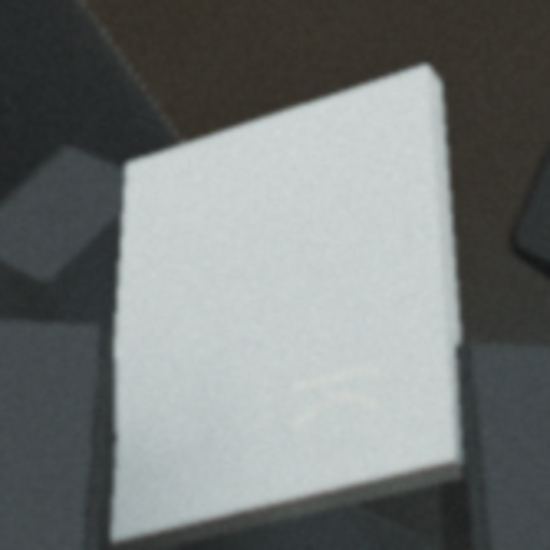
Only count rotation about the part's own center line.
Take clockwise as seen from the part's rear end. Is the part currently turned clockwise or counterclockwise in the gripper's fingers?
counterclockwise
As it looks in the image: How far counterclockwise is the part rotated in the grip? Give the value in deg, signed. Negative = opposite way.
29.1
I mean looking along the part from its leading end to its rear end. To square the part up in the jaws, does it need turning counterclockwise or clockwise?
counterclockwise
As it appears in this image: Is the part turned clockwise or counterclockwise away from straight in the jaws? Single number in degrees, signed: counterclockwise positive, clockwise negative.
29.1
